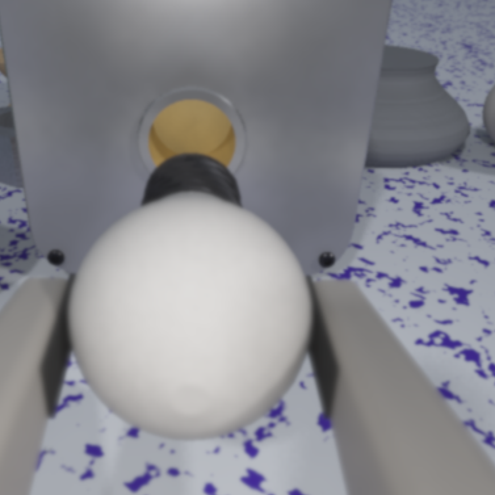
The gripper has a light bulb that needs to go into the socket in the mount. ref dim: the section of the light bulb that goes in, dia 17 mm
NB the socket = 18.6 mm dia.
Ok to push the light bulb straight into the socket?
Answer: Yes. It's lined up and straight, so slide it straight in.
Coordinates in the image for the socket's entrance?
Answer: (192, 143)
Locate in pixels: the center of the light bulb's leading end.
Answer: (191, 196)
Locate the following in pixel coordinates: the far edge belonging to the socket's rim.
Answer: (191, 184)
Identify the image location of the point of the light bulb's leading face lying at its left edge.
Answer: (147, 196)
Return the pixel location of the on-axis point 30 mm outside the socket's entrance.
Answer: (191, 204)
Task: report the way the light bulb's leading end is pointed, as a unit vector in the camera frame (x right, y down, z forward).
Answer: [-0.01, -0.53, 0.85]
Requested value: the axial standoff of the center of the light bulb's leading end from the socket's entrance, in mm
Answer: 26.8 mm
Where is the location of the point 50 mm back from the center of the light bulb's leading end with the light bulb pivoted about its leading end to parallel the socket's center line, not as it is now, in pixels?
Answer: (190, 396)
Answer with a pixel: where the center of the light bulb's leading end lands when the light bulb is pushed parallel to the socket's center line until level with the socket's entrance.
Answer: (192, 143)
